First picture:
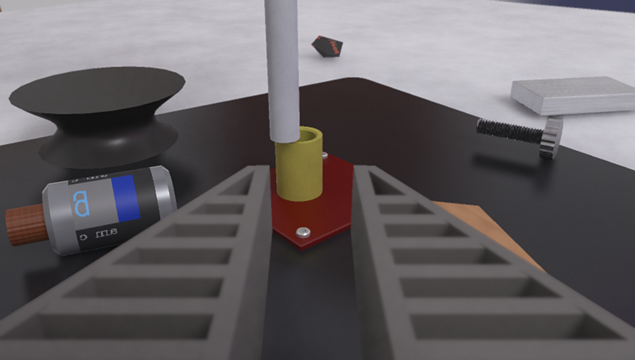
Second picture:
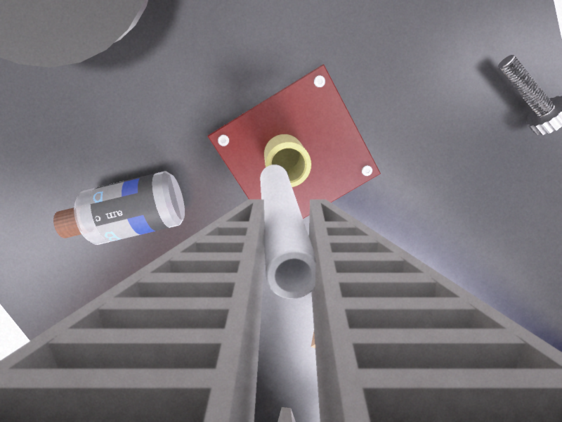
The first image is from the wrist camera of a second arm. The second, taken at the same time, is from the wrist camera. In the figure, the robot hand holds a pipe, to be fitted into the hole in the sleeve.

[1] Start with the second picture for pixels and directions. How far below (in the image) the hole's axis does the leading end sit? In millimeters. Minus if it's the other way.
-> 5.2
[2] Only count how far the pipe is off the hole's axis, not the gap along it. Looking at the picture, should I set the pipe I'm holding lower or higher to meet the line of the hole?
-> higher
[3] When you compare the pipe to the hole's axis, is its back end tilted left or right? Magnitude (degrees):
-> 0°
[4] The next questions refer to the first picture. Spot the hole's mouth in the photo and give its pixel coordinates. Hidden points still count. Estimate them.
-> [298, 134]
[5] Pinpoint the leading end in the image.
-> [284, 137]
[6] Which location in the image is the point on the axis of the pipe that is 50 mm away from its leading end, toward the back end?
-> [280, 4]
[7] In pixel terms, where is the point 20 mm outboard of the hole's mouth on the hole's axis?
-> [297, 86]
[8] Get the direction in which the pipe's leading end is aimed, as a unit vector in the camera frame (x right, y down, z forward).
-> [0.01, 0.90, 0.43]
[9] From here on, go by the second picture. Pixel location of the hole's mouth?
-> [288, 165]
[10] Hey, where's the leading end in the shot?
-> [274, 178]
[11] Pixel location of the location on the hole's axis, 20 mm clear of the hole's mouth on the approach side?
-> [292, 176]
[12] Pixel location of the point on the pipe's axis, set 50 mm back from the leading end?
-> [281, 217]
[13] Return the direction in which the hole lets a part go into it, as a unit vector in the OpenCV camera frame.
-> [-0.08, -0.30, 0.95]
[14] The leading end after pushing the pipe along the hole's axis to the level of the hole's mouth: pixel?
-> [274, 177]
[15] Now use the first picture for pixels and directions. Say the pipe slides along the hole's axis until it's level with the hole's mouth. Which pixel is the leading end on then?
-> [285, 140]
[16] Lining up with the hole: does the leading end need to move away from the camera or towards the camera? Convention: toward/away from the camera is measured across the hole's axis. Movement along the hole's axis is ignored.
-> Away
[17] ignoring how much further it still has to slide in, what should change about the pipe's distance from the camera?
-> make it farther
